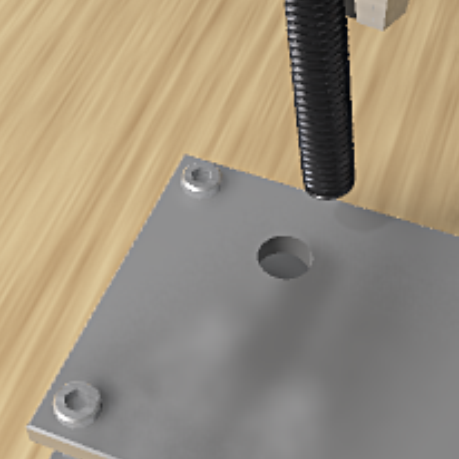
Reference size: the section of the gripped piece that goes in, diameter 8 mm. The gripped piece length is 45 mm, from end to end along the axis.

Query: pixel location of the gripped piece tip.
(329, 183)

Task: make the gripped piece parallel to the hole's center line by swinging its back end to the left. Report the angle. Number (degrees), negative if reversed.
-10.2

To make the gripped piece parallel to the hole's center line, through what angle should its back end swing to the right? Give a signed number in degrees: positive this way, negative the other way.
10.2

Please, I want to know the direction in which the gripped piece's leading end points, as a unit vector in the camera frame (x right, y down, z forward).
[0.17, 0.61, 0.77]

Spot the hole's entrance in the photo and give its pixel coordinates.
(284, 257)

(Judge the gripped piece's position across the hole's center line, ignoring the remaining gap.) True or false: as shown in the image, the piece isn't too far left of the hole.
True

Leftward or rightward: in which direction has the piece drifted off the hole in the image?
Rightward

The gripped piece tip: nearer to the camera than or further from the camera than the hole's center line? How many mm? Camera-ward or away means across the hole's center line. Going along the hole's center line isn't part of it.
7.5 mm further

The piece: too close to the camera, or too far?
Too far

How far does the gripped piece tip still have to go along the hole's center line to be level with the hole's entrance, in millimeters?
9.6 mm

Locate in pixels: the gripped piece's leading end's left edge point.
(304, 183)

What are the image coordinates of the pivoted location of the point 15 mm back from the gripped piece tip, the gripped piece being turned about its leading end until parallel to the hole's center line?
(341, 108)

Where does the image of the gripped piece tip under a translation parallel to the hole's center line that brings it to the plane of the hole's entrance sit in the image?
(322, 224)

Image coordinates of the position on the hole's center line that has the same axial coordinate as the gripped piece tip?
(289, 216)

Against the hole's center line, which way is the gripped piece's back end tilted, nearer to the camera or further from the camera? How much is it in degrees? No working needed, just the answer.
4.0° further

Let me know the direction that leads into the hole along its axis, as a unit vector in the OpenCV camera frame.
[0.00, 0.54, 0.84]
